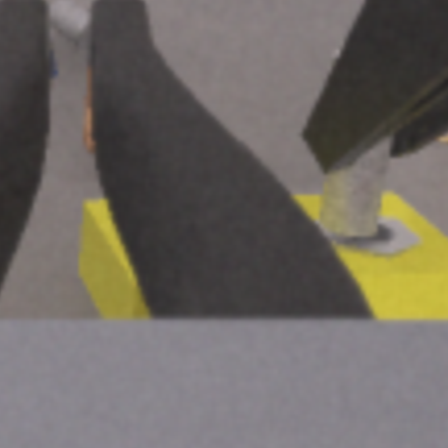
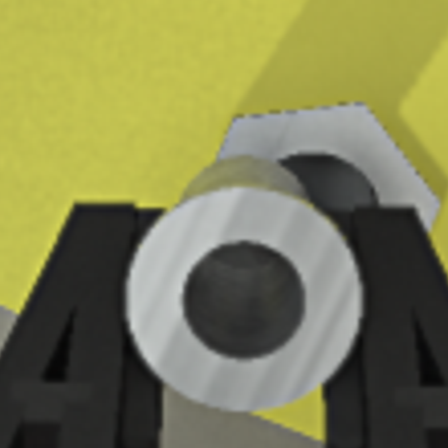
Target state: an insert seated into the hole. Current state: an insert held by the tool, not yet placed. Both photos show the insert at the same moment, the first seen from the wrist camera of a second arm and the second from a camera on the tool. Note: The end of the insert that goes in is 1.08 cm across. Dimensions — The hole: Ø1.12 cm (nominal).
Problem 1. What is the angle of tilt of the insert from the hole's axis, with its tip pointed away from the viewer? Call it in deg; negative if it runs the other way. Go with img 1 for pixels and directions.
1.3
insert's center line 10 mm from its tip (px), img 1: (355, 175)
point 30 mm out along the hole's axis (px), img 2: (326, 273)

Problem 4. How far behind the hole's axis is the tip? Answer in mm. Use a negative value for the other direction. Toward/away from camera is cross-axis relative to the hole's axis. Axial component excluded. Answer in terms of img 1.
-4.1

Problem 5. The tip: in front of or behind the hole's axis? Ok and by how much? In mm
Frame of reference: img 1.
4.1 mm in front
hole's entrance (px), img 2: (312, 220)
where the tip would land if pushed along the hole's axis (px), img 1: (346, 236)
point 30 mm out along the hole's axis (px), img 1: (386, 79)
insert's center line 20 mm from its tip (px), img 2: (244, 266)
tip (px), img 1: (347, 224)
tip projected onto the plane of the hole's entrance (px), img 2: (244, 218)
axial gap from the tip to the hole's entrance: 2.4 mm
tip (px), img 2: (244, 222)
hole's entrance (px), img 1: (366, 231)
